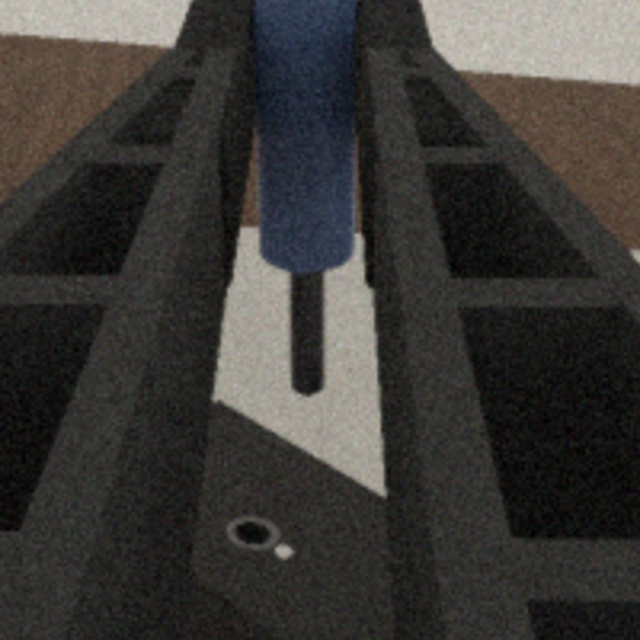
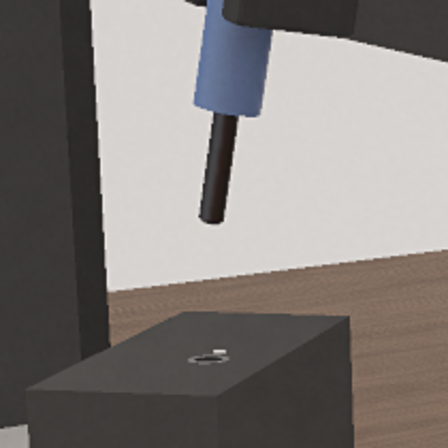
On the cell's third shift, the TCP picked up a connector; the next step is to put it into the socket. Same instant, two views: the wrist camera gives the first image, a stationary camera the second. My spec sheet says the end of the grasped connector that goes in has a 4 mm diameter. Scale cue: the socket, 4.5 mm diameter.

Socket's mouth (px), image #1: [252, 533]
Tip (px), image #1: [307, 388]
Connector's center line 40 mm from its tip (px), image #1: [305, 61]
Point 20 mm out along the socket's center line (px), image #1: [270, 377]
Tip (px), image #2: [210, 222]
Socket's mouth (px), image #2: [208, 359]
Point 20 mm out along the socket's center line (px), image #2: [202, 232]
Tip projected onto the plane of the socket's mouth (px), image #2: [216, 352]
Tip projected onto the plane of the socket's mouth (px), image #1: [288, 553]
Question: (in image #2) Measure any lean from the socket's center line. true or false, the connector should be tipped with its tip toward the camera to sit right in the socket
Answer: true
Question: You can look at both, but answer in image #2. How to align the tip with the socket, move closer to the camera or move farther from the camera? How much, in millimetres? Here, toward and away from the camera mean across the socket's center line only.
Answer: Closer, 5.2 mm
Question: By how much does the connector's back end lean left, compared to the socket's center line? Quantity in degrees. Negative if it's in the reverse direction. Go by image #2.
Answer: -11
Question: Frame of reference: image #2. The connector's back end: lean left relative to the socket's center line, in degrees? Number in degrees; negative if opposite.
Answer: -11
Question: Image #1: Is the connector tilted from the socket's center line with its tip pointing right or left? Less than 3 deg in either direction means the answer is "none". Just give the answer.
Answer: Right
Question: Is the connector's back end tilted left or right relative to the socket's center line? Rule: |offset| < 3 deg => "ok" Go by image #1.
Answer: Left
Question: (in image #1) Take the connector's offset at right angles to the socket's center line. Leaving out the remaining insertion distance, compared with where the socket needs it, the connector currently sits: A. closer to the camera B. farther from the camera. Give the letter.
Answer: A
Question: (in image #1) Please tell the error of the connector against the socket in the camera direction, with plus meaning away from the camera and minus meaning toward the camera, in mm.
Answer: -3.0 mm
